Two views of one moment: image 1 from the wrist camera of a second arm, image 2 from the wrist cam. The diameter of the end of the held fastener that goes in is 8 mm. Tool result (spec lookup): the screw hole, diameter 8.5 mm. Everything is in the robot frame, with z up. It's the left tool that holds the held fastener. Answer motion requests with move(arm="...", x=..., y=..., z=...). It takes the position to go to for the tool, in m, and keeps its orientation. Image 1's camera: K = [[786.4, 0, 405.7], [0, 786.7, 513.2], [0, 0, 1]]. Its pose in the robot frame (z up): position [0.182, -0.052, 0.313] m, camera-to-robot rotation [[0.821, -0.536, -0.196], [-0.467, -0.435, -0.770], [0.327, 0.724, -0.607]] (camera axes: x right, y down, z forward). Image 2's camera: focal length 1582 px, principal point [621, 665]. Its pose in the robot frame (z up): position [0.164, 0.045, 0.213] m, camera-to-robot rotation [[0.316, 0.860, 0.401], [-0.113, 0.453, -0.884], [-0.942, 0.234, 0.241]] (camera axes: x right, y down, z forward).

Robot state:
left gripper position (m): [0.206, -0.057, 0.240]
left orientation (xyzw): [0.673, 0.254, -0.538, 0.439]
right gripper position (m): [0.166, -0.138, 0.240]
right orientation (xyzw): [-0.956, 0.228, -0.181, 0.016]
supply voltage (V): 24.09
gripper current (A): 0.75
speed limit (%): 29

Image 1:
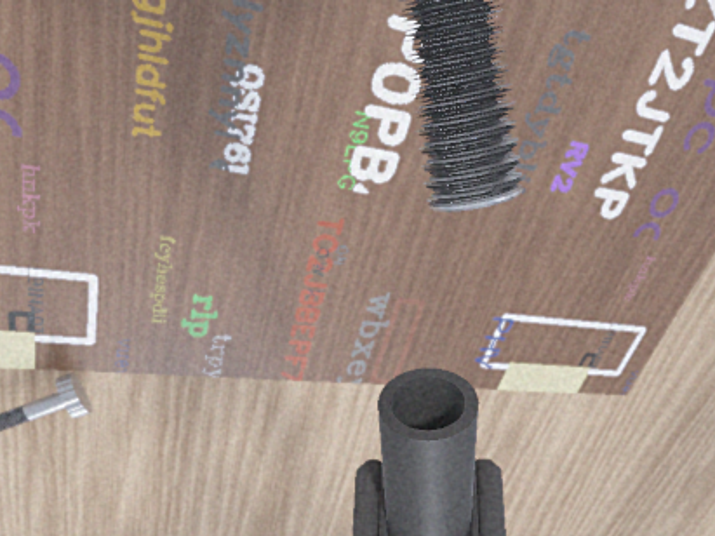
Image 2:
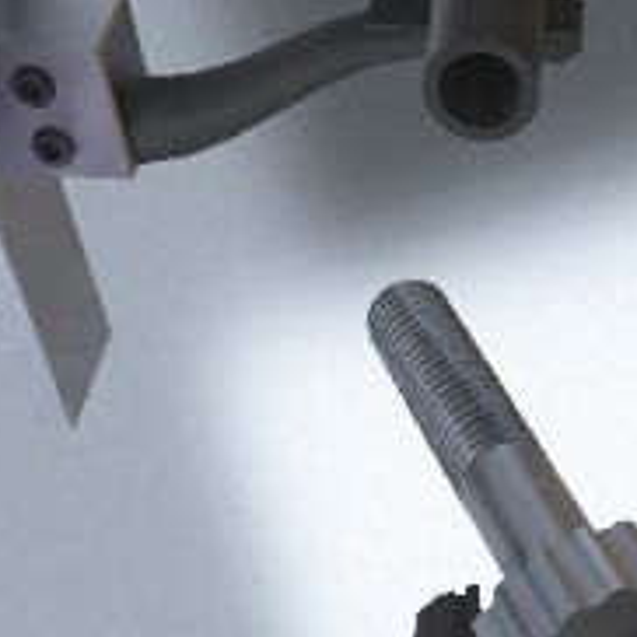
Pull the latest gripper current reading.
0.75 A
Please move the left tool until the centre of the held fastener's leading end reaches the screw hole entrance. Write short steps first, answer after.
Now at [0.206, -0.057, 0.240]
Move by [-0.015, -0.024, -0.008]
x: 0.206 - 0.015 = 0.191
y: -0.057 - 0.024 = -0.081
z: 0.240 - 0.008 = 0.232
=> move(arm="left", x=0.191, y=-0.081, z=0.232)
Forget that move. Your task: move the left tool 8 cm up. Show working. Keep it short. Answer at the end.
Now at [0.206, -0.057, 0.240]
Move by [0.000, 0.000, 0.080]
x: 0.206 + 0.000 = 0.206
y: -0.057 + 0.000 = -0.057
z: 0.240 + 0.080 = 0.320
=> move(arm="left", x=0.206, y=-0.057, z=0.320)
